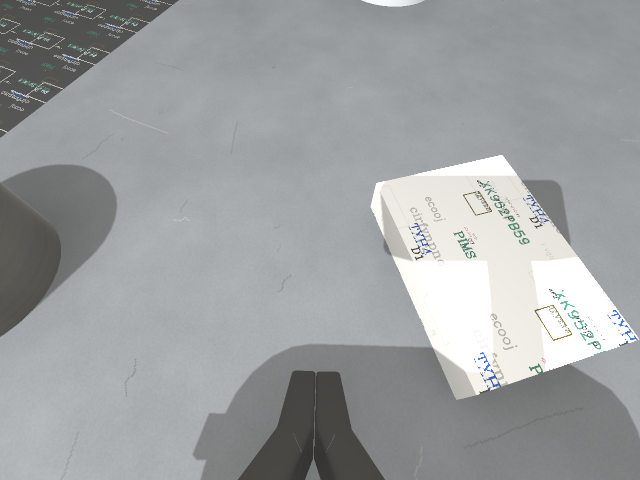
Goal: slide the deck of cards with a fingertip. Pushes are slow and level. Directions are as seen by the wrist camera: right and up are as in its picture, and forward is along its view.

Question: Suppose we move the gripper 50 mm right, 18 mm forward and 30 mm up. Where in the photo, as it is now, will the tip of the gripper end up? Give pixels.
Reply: (449, 287)

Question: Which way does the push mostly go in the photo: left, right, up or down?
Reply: right

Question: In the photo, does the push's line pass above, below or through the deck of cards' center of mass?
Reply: Through it

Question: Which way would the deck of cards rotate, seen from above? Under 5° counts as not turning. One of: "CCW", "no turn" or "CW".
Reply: no turn

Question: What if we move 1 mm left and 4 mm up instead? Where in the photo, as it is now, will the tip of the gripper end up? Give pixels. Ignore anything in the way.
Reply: (312, 375)
